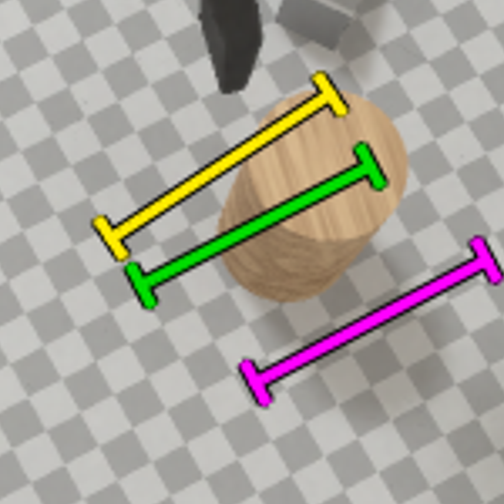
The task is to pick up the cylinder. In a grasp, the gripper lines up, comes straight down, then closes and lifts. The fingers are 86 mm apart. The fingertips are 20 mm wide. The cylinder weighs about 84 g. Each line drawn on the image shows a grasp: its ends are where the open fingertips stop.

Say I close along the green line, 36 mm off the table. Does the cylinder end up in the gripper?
Yes.
